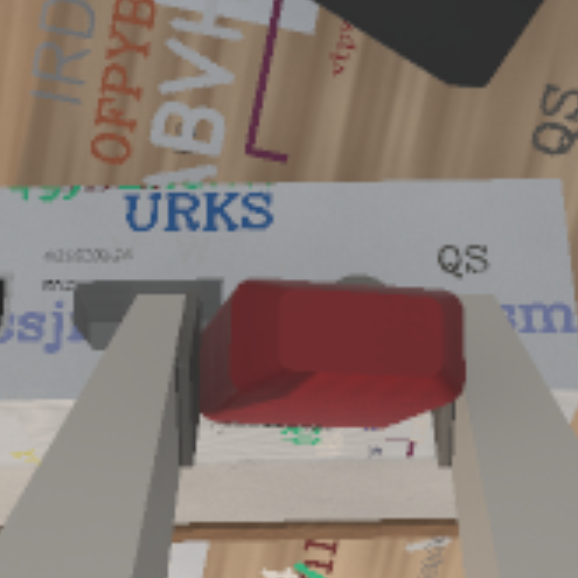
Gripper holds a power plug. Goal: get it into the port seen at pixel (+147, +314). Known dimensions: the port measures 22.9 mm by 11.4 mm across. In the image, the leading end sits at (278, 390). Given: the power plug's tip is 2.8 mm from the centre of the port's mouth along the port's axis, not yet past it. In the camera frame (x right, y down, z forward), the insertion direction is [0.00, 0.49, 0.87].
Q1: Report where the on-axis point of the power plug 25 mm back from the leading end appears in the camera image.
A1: (311, 367)
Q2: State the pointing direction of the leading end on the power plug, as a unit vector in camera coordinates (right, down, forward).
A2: [-0.20, 0.28, 0.94]
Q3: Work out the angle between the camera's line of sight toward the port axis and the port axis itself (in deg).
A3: 24
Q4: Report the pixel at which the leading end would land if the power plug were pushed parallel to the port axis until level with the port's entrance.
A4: (278, 396)
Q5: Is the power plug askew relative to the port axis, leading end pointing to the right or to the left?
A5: Left
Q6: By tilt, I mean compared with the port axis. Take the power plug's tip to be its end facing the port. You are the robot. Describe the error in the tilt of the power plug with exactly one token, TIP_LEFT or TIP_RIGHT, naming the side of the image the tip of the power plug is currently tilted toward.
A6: TIP_LEFT
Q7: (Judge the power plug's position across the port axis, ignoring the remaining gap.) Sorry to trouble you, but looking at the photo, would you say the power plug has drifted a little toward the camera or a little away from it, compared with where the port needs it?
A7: toward
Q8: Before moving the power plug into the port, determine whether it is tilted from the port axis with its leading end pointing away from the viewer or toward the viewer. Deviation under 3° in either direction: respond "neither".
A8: Away
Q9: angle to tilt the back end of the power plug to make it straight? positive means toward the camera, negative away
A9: -15°
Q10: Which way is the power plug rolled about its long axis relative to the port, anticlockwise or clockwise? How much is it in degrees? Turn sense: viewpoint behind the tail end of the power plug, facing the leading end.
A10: 1° clockwise
